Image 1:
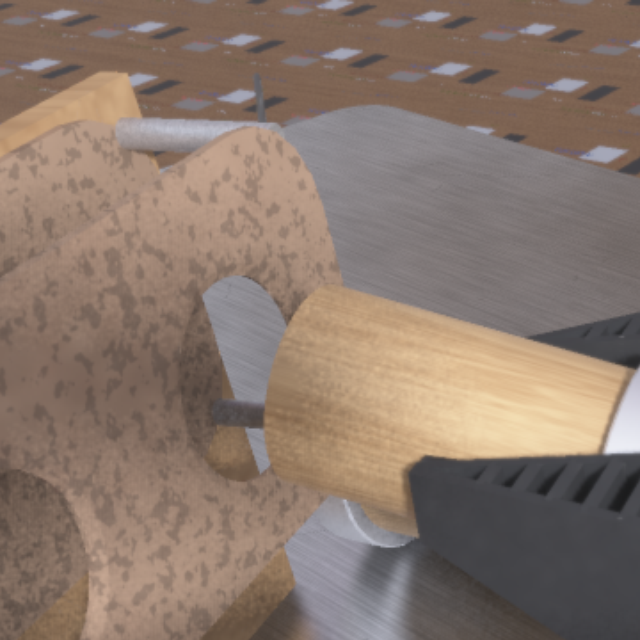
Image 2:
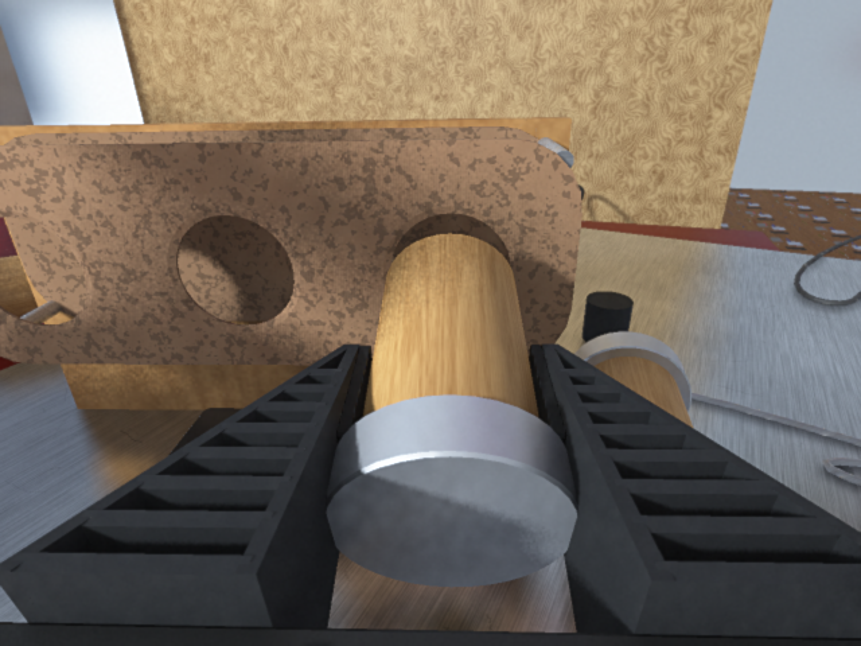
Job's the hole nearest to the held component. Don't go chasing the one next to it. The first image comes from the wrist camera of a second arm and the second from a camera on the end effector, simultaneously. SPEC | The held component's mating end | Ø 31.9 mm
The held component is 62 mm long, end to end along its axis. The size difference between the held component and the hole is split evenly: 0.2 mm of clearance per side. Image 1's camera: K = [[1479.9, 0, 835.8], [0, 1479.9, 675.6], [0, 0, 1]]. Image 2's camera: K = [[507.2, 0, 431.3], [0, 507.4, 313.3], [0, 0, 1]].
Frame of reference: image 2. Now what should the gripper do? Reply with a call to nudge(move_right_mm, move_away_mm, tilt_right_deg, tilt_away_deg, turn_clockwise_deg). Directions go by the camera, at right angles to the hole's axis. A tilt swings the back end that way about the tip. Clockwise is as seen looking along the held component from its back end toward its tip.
nudge(0.2, 0.1, 0, -13, 0)
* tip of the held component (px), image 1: (315, 385)
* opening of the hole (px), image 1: (248, 380)
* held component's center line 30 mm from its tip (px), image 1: (496, 437)
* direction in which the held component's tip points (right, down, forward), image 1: [-0.96, -0.28, 0.04]
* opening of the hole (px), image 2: (450, 273)
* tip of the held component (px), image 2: (449, 290)
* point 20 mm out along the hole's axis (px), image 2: (450, 304)
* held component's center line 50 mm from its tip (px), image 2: (450, 465)
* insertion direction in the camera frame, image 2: [0.04, -0.43, 0.90]
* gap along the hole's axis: 1.18 cm
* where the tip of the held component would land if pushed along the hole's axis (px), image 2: (450, 273)
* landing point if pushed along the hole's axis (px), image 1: (247, 380)
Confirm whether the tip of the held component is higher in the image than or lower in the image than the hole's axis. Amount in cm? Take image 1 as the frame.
0.00 cm
